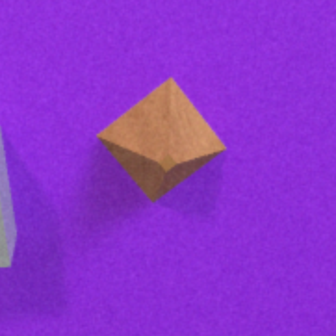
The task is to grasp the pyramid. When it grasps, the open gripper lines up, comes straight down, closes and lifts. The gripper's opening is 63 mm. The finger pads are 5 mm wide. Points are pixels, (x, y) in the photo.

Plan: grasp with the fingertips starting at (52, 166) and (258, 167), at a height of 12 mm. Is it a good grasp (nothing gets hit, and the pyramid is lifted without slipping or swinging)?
No
